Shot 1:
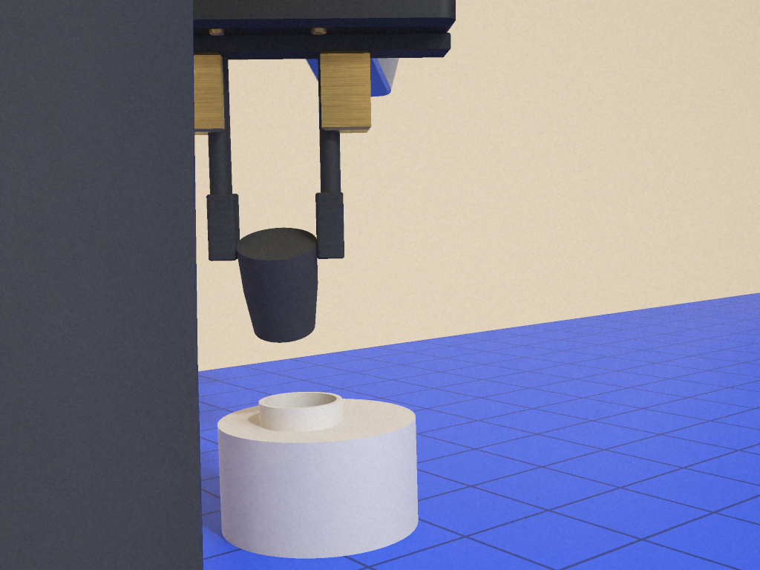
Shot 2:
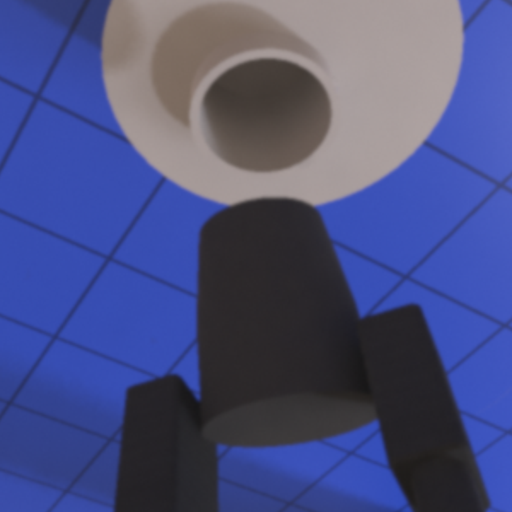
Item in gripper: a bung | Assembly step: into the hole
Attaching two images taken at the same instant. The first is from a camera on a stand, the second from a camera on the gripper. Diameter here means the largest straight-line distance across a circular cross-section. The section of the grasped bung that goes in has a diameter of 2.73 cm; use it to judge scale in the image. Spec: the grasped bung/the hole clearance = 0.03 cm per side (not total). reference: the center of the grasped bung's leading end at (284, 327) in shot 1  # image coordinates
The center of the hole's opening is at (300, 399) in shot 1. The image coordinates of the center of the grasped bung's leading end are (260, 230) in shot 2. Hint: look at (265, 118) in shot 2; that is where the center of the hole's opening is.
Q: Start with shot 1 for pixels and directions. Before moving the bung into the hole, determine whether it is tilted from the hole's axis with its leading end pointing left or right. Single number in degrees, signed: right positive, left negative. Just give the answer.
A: 3
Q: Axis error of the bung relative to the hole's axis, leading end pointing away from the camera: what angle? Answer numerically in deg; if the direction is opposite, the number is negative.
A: 21
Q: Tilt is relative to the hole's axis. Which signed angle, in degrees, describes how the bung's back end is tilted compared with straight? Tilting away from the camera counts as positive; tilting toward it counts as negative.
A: -21°
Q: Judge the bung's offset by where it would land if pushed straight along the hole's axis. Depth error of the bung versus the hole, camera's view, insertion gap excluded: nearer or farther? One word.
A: nearer
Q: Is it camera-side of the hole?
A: Yes.
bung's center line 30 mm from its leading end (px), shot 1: (277, 254)
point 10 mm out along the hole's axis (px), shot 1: (299, 373)
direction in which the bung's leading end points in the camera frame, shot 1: [0.04, 0.90, 0.44]
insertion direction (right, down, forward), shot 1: [0.03, 1.00, 0.08]
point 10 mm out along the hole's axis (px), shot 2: (267, 143)
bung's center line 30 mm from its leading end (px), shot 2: (289, 393)
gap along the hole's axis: 28.7 mm
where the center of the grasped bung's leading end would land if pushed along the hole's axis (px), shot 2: (254, 145)
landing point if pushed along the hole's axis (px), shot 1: (287, 403)
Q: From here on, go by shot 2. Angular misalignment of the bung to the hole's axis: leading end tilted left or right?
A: left
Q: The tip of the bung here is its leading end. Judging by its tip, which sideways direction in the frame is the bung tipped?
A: Left
